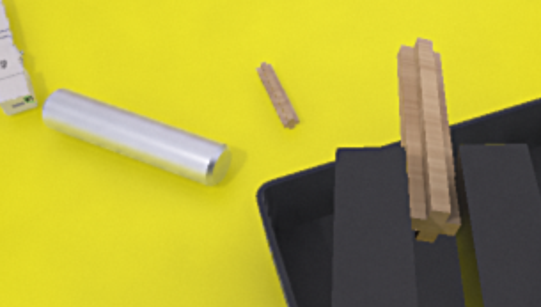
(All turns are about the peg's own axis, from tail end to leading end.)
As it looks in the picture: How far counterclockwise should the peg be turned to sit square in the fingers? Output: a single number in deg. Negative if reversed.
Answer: 15

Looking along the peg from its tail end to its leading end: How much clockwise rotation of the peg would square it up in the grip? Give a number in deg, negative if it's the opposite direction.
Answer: -15

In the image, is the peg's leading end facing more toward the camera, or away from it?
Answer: Away
